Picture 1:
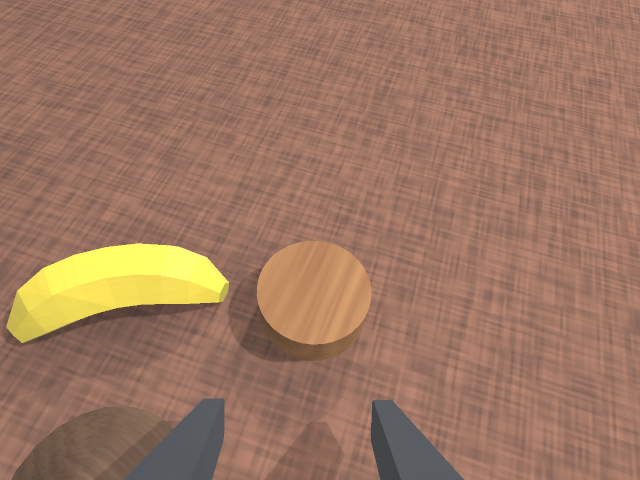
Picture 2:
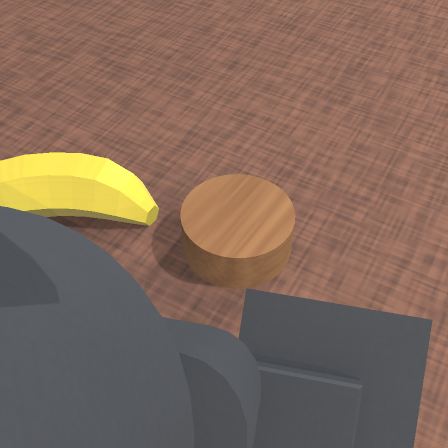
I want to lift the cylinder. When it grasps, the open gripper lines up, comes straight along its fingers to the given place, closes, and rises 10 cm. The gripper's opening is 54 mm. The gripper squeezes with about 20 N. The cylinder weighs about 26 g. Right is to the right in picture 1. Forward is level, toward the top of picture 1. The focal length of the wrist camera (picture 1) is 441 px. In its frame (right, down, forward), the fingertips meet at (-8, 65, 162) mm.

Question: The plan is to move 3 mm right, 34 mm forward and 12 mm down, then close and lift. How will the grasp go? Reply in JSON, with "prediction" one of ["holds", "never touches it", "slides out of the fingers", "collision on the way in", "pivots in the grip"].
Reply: {"prediction": "slides out of the fingers"}

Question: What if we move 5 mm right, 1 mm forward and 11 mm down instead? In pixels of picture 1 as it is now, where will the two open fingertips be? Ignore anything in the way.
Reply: (240, 422) and (379, 423)
